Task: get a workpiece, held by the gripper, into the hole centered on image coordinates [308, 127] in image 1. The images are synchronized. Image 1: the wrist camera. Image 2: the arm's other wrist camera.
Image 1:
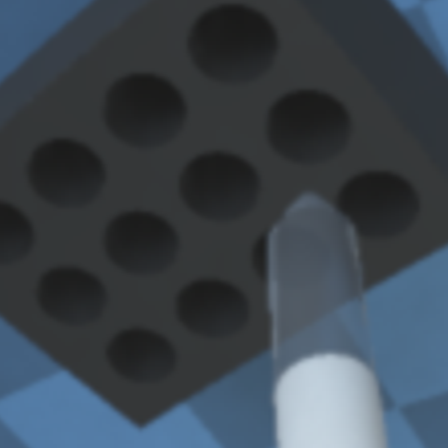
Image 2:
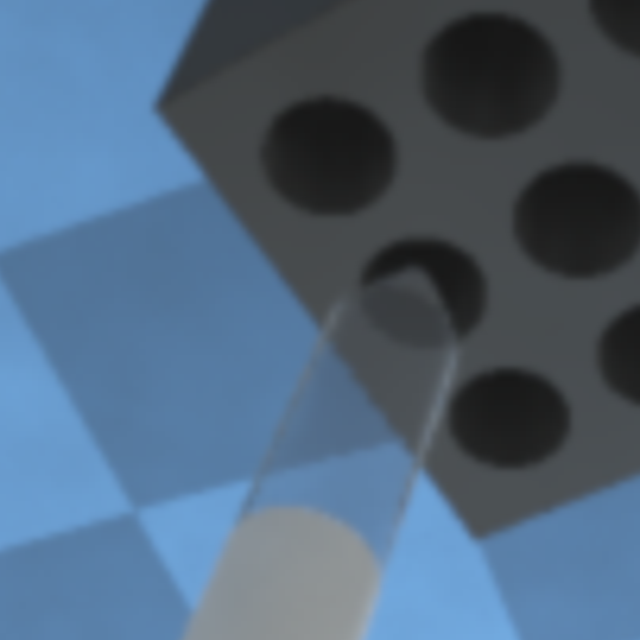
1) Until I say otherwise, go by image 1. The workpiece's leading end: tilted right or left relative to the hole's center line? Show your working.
Leading end at (309, 201)
50 mm back along its center line: (324, 373)
If it were straight, that would be at (283, 380)
The difference has a component of 40.1 px right
At about 6.48 px/mm, that's 40.1 / 6.48 = 6.2 mm
Its back end leans asin(6.2 / 50) = 7° that way, so its leading end points left
Answer: Left
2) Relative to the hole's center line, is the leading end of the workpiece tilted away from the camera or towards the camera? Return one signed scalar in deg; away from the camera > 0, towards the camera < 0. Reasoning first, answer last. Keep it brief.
Leading end at (309, 201)
50 mm back along its center line: (324, 373)
If it were straight, that would be at (283, 380)
The difference has a component of 9.7 px towards the camera
At about 4.8 px/mm, that's 9.7 / 4.8 = 2.0 mm
Its back end leans asin(2.0 / 50) = 2° that way, so its leading end points away from the camera
Answer: 2
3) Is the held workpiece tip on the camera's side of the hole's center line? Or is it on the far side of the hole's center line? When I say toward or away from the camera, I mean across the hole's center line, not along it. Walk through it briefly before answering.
Image 1: leading end at (309, 201), hole at (308, 127)
Image 2: leading end at (415, 283), hole at (423, 293)
Let g be the gap along the axis, d the offset away from image 1's camera, and s the offset to the right in image 1
s ≈ 2.6 mm
In image 1 it looks 13.8 mm out along the axis: 0.49 g + 0.87 d - 0.01 s = 13.8
In image 2 it looks -1.1 mm out along the axis: 0.51 g - 0.85 d - 0.14 s = -1.1
Solving: g = 12.9 mm, d = 8.6 mm
Answer: Far side
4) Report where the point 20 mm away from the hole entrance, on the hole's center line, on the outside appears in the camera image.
(298, 181)
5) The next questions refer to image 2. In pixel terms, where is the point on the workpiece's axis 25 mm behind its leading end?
(369, 397)
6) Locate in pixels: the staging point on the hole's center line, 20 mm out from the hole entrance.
(412, 377)
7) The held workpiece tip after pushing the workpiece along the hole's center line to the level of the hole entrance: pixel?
(422, 233)
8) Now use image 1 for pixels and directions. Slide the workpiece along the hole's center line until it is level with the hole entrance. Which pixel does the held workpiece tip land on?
(314, 166)
